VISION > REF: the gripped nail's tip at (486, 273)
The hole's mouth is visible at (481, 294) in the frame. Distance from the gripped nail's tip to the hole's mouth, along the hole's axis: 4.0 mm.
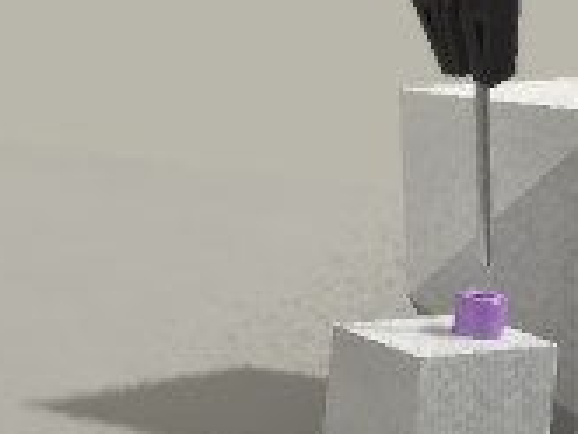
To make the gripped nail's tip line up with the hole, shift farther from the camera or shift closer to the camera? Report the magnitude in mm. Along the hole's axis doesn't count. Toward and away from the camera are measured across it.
Unclear from this view: probably between 12 mm closer and 2 mm farther. A closer look or another angle would help.

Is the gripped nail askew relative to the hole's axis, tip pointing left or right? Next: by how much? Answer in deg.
7° right

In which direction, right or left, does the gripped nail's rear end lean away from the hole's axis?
left

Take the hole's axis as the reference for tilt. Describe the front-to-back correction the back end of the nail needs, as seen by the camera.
Leaning away from the camera

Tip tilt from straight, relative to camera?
10° away from the camera.

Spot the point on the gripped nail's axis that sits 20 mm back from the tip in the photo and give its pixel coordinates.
(484, 171)

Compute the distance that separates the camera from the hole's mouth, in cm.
49.4 cm

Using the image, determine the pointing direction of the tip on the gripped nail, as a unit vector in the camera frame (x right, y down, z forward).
[0.06, 0.92, 0.40]

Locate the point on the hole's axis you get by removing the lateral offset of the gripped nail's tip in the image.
(483, 273)

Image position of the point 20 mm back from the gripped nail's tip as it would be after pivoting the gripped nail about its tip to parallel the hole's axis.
(497, 167)

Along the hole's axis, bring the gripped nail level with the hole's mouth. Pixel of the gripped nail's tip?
(484, 294)
